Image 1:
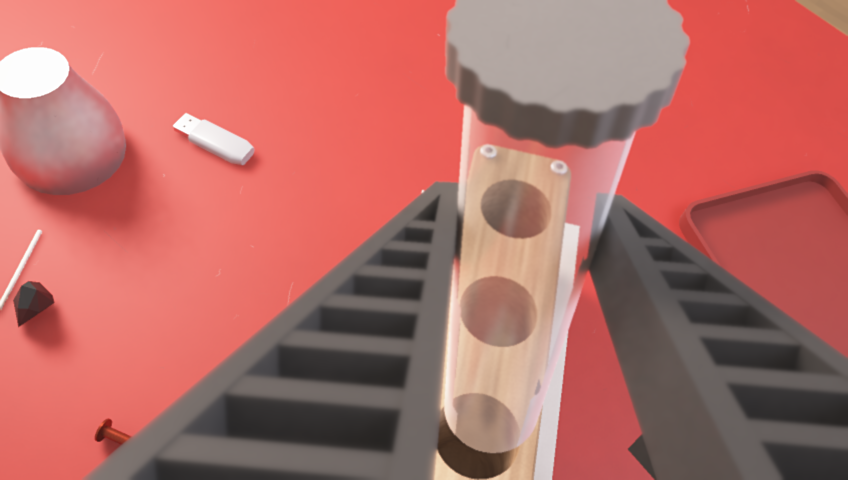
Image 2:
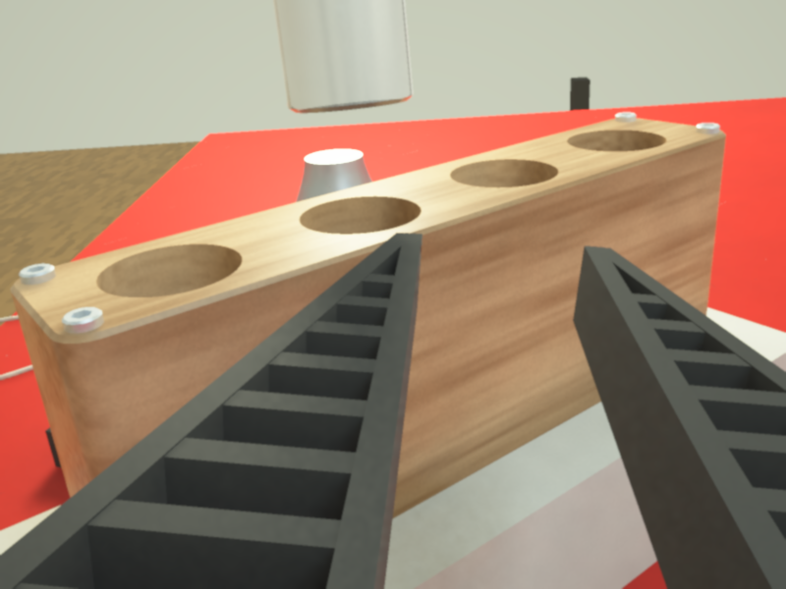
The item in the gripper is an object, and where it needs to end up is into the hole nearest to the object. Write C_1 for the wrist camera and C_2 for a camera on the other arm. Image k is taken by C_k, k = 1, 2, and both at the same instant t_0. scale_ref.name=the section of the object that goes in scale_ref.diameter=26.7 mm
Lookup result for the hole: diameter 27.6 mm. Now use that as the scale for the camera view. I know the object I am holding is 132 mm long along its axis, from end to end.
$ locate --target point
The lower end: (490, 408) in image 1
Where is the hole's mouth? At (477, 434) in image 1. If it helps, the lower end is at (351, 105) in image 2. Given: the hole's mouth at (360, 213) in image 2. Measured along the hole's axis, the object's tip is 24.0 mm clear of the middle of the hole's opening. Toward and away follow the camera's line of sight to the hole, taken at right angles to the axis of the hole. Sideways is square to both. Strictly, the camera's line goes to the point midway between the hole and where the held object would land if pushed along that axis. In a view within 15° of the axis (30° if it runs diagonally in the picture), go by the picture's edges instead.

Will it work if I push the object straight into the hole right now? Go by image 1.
No. Swing the object's tail end 6° right, pivoting on its lower end. Then push it straight in.
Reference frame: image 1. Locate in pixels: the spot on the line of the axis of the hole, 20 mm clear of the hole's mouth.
(488, 413)
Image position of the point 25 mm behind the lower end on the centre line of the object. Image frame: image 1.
(498, 369)
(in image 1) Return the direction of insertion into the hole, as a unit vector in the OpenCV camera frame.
[-0.10, 0.54, 0.84]
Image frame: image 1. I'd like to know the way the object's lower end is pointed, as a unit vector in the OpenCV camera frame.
[0.00, 0.59, 0.81]
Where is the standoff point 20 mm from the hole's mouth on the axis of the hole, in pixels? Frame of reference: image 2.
(352, 124)
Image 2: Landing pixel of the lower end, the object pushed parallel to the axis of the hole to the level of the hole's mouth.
(360, 213)
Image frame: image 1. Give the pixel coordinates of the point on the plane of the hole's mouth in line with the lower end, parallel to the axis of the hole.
(477, 434)
